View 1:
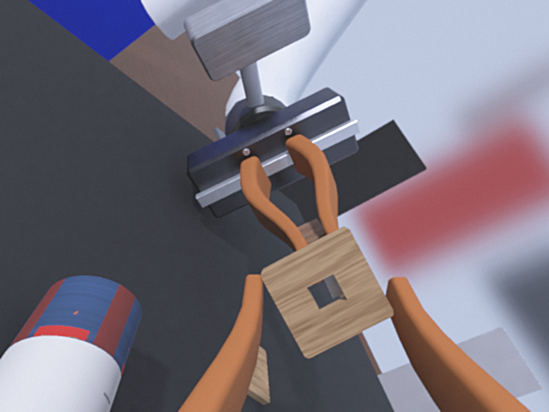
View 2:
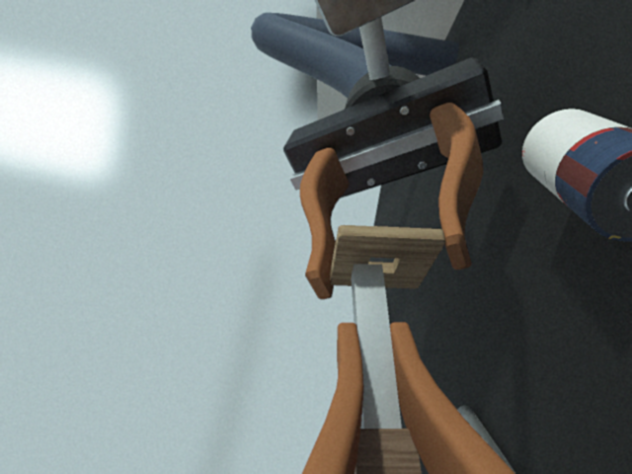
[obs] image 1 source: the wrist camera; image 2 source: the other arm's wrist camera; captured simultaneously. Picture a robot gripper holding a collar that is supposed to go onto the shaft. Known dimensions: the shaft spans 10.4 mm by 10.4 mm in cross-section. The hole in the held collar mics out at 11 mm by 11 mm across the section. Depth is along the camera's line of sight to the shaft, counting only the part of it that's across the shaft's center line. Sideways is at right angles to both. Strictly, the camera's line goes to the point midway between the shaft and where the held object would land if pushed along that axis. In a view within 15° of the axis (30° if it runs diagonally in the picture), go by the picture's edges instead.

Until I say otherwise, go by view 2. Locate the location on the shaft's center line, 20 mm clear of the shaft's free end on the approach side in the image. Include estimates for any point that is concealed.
x=362, y=228
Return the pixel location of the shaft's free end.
x=366, y=271
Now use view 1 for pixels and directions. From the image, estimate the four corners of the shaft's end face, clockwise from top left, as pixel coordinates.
x=321, y=274, x=346, y=263, x=357, y=287, x=332, y=298
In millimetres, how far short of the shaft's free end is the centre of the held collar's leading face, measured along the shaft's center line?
2.7 mm
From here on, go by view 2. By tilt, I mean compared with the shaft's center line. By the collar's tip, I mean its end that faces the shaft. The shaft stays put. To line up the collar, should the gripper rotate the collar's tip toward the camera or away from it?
Rotate the tip 2° toward the camera.
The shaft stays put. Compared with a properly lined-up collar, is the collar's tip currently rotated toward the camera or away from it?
The tip is rotated 2° away from the camera.
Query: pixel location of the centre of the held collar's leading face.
x=382, y=265
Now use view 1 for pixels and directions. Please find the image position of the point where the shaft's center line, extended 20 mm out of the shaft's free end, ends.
x=350, y=299
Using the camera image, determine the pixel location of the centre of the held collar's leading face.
x=325, y=290
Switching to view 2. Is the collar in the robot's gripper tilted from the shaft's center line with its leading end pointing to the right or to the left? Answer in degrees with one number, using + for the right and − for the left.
-1
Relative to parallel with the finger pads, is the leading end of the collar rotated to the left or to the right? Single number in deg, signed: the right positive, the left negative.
-2
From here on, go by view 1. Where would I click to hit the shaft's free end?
x=339, y=280
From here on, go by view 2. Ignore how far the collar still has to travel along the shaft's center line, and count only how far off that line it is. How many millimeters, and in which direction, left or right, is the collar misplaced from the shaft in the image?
6.3 mm, right
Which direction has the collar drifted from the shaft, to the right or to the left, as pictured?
It has drifted to the right.
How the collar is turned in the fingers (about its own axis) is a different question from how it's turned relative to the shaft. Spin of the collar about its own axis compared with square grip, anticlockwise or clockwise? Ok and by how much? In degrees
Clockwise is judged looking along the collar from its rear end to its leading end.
Anticlockwise, 29°
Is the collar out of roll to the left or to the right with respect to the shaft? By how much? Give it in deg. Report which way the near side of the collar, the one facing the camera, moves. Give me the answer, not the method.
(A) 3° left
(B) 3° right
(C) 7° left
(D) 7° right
B
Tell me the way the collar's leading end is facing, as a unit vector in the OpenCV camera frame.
[-0.02, 0.83, -0.56]
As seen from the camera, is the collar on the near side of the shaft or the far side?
far
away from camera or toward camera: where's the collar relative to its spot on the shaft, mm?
away from camera, 1.1 mm
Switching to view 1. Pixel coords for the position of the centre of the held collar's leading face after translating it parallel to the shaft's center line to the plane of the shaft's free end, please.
x=324, y=287
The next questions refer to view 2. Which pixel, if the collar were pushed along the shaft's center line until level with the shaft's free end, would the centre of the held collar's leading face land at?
x=383, y=271
